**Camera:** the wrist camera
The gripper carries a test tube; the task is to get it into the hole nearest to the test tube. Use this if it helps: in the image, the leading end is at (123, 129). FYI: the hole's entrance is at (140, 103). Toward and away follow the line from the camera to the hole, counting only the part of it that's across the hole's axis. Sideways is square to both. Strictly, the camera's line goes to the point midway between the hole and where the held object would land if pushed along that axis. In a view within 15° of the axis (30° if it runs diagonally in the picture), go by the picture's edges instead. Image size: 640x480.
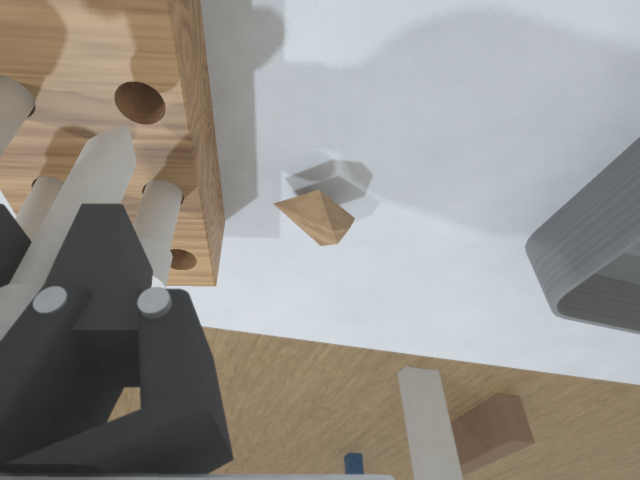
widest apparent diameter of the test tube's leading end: 13 px
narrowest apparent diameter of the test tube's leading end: 9 px
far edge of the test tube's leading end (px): (121, 133)
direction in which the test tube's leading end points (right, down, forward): [0.00, -0.76, 0.65]
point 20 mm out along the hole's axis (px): (122, 149)
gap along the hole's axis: 1.0 cm
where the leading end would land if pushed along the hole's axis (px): (132, 107)
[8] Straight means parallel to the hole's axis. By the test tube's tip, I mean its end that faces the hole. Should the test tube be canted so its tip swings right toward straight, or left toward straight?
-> Left
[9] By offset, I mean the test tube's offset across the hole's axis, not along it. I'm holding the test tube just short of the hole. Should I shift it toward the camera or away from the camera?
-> I should shift it toward the camera.
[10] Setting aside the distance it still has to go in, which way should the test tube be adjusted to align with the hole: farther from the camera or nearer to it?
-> Nearer
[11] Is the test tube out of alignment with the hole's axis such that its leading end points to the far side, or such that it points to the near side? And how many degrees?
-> 1 degree to the near side
